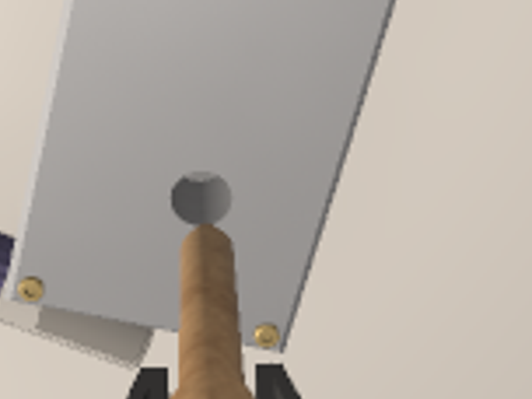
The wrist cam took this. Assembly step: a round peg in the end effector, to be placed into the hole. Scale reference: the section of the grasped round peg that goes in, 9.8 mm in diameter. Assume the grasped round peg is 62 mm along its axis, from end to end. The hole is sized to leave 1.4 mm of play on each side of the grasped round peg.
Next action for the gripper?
It's lined up and straight, so slide it straight in.
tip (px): (206, 233)
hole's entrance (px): (201, 198)
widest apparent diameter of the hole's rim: 61 px
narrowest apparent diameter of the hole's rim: 54 px
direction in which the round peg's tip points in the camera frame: [-0.01, -0.30, 0.95]
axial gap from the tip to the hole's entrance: 1.29 cm
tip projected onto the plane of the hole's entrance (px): (205, 199)
